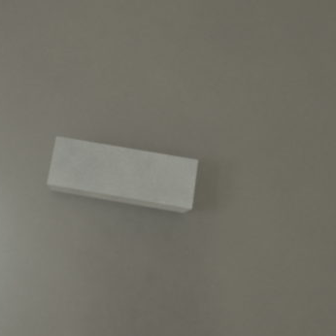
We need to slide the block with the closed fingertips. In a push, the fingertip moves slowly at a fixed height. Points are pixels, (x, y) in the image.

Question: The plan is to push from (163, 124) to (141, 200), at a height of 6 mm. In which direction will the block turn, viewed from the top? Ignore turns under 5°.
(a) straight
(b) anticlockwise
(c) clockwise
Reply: c

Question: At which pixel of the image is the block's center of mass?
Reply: (121, 175)

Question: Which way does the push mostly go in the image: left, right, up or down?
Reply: down
